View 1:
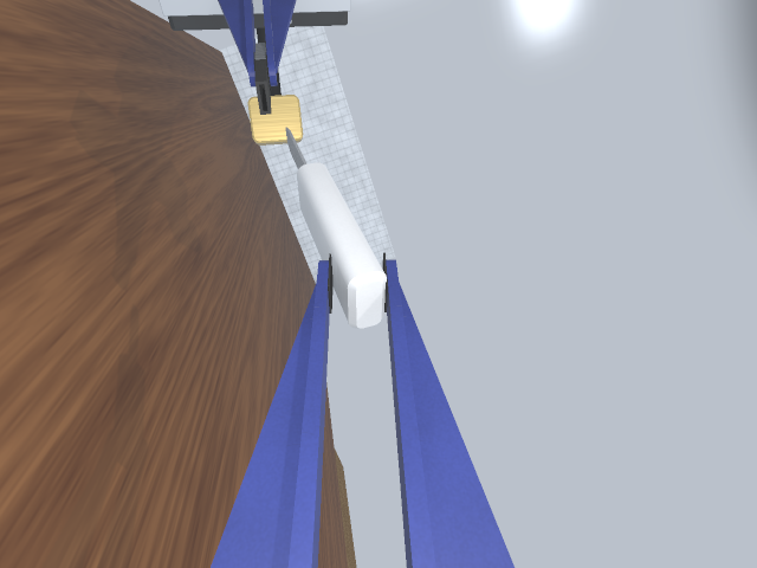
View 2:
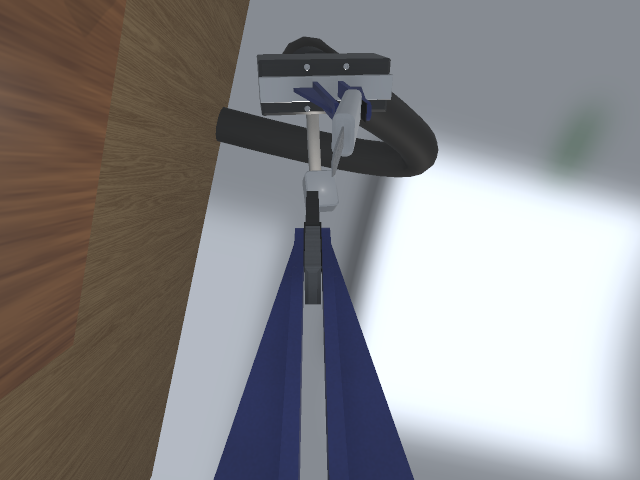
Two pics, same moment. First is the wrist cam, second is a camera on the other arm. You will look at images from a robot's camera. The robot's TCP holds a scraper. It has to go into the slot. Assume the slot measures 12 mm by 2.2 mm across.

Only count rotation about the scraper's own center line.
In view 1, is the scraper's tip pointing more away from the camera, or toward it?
away
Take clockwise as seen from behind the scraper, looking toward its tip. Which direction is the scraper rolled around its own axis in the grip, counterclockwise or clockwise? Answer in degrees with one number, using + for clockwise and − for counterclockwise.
0.2
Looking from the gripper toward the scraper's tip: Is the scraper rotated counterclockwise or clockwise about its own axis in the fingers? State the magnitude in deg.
0.2 degrees clockwise
